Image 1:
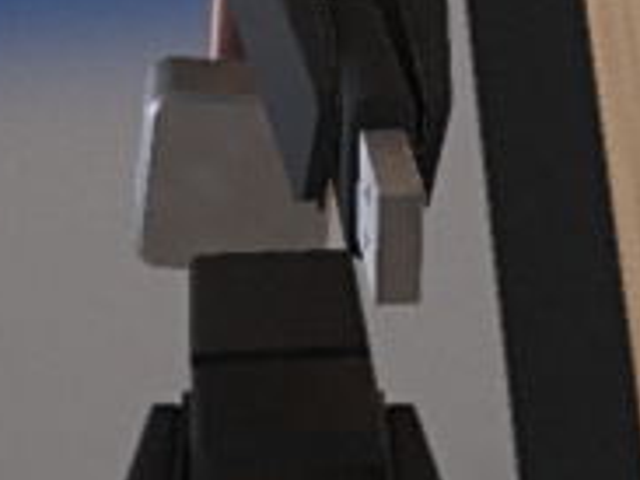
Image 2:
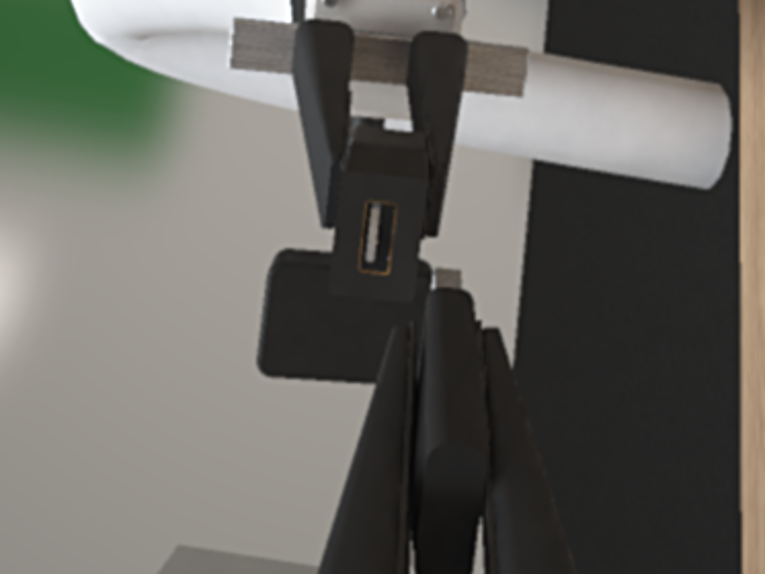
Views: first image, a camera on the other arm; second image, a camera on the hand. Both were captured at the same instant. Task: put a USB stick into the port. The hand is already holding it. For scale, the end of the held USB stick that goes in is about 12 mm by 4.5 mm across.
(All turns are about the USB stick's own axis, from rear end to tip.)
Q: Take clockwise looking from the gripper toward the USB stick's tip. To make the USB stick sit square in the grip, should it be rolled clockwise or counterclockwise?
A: counterclockwise
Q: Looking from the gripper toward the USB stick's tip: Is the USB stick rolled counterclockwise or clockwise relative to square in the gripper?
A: clockwise
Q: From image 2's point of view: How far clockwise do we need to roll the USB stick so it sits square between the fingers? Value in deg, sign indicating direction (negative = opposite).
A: -7
